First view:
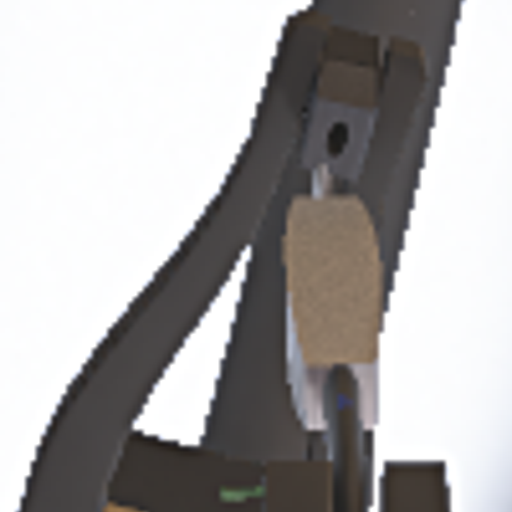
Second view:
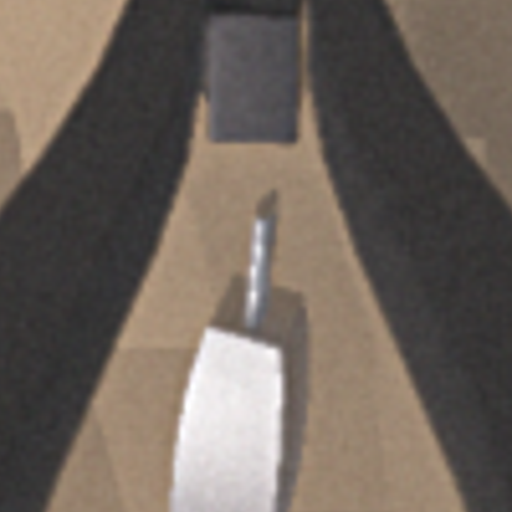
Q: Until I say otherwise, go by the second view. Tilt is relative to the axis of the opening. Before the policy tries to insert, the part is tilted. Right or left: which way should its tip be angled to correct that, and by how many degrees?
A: Left, 5 degrees
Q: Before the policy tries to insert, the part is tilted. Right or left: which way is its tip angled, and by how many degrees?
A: Right, 5 degrees
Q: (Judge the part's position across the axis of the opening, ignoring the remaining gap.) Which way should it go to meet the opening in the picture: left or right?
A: Left
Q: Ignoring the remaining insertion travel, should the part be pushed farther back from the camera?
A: Yes.
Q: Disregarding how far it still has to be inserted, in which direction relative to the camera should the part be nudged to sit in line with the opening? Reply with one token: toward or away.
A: away
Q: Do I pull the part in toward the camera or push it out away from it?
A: Push it out away from the camera, 1.6 mm.
